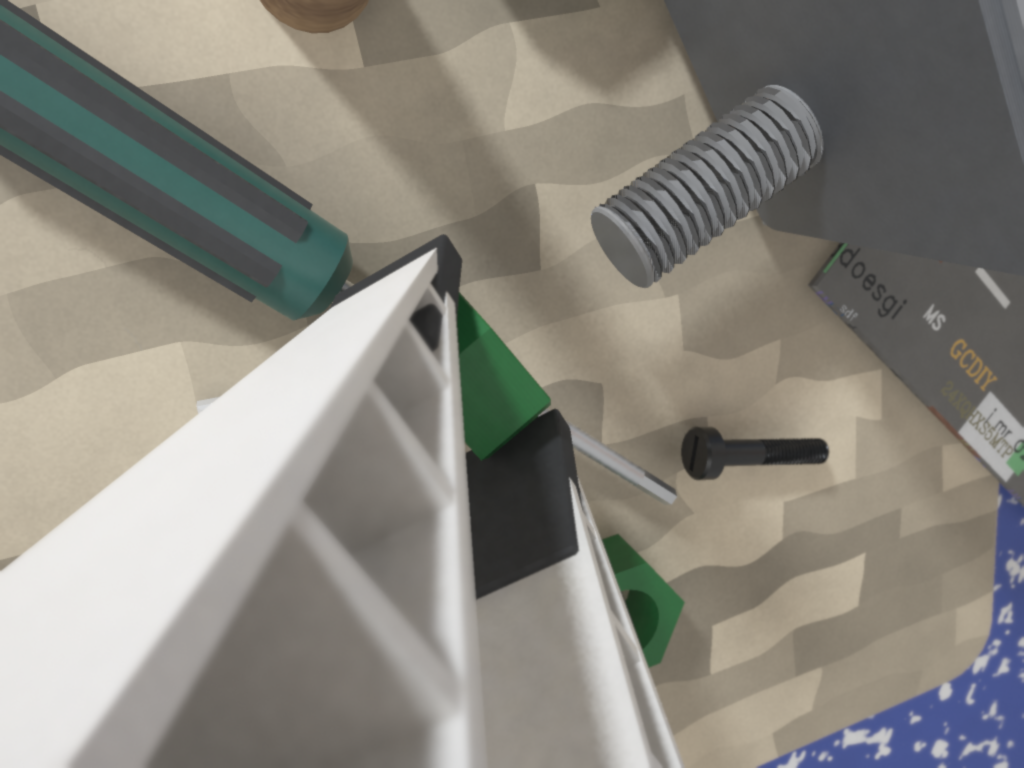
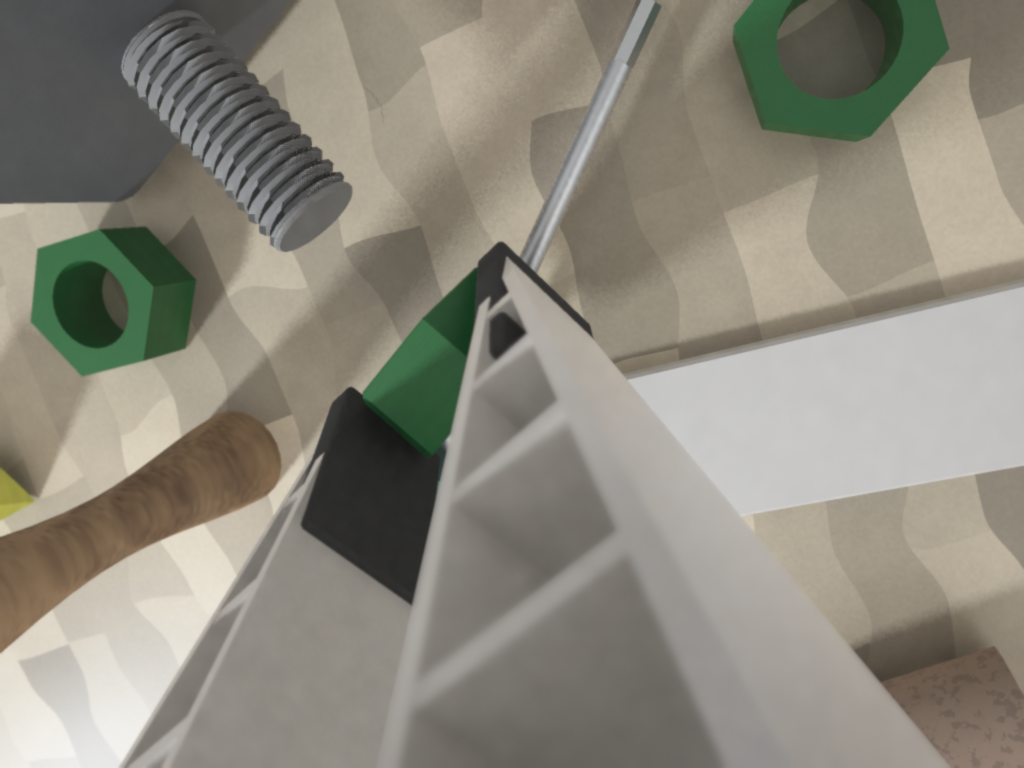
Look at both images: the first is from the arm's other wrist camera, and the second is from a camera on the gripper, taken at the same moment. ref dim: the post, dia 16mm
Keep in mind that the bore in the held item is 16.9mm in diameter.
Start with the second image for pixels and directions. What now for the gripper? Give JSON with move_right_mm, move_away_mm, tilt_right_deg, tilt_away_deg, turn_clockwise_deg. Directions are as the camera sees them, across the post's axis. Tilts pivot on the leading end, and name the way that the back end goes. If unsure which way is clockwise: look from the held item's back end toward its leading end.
{"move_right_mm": 0.3, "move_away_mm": 0.8, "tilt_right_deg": -8, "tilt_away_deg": -1, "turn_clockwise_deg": 0}
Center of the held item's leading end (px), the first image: [498, 339]
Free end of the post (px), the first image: [618, 250]
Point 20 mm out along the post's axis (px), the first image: [518, 322]
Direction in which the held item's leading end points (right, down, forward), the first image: [0.76, -0.65, 0.00]
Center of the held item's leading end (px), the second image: [418, 337]
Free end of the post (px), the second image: [316, 220]
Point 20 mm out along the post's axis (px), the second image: [401, 316]
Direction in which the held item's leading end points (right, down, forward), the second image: [-0.75, -0.66, -0.03]
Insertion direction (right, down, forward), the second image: [-0.66, -0.75, -0.01]
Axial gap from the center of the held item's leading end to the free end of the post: 24.3 mm
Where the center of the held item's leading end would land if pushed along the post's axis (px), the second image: [314, 220]
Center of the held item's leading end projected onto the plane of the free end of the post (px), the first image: [620, 251]
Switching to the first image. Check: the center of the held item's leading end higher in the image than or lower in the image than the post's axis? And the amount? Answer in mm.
Lower, 0.3 mm
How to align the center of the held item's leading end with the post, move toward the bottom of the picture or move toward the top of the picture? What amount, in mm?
Up, 0.3 mm
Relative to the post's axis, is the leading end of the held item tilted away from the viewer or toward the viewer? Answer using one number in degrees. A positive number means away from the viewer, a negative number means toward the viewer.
-6
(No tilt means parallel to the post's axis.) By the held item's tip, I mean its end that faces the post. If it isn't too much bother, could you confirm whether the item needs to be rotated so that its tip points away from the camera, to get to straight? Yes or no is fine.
Yes
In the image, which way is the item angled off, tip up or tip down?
Tip up
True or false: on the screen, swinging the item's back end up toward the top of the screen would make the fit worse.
False
